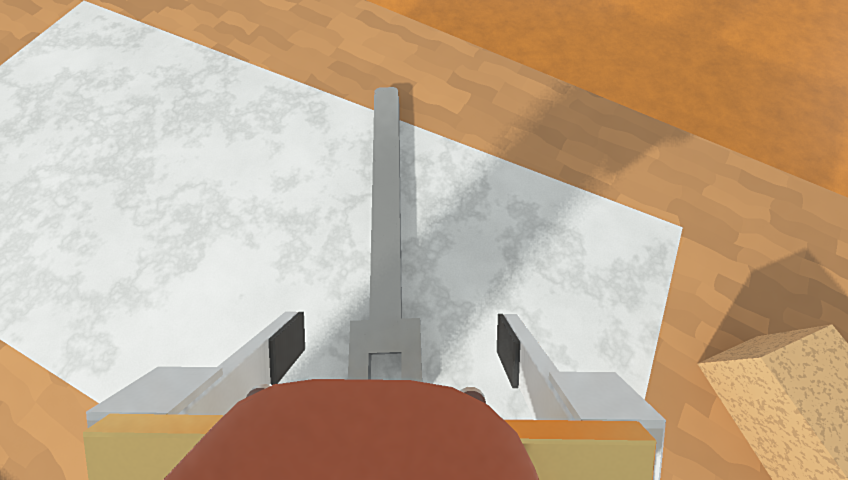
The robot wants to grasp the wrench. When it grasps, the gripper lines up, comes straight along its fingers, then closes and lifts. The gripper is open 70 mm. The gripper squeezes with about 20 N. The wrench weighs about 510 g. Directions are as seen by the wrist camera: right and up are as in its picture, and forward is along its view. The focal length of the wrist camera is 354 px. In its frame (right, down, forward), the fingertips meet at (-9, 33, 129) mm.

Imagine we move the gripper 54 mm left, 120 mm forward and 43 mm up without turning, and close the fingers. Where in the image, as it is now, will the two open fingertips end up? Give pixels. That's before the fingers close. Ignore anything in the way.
(285, 226) and (384, 227)

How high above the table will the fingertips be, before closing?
12 mm

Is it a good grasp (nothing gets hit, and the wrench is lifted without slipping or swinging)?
No

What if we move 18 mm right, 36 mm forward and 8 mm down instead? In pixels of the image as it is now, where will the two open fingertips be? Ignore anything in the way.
(369, 328) and (518, 330)

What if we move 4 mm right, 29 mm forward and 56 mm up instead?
(335, 189) and (491, 190)

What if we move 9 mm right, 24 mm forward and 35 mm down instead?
(343, 396) and (505, 398)

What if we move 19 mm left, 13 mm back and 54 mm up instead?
(234, 175) and (447, 176)

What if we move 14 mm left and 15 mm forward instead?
(282, 320) and (453, 322)

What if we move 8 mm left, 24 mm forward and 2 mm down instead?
(306, 320) and (467, 322)

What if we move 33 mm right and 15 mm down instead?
(394, 370) and (587, 373)

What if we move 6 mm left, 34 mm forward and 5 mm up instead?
(317, 300) and (469, 302)
